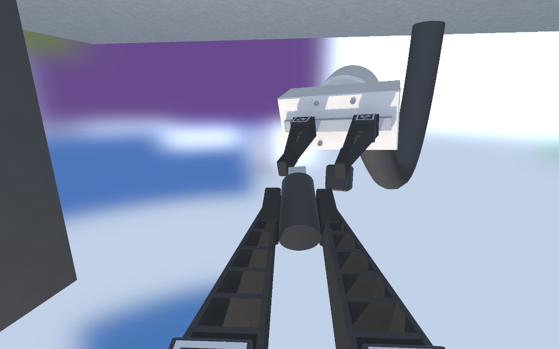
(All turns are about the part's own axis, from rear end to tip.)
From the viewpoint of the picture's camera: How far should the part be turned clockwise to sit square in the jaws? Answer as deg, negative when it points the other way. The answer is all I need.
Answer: +6
